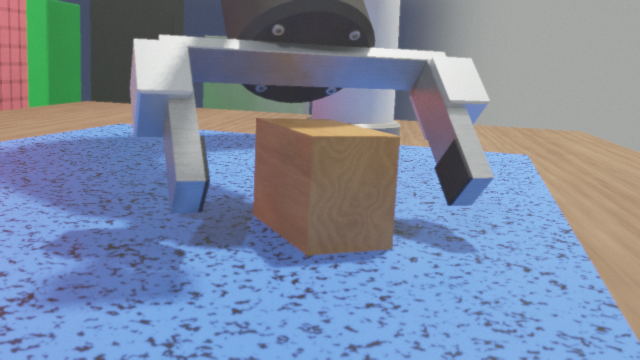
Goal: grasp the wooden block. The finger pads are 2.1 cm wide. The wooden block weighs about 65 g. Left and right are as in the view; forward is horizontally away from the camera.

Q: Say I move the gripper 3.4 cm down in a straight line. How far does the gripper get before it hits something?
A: About 1.3 cm
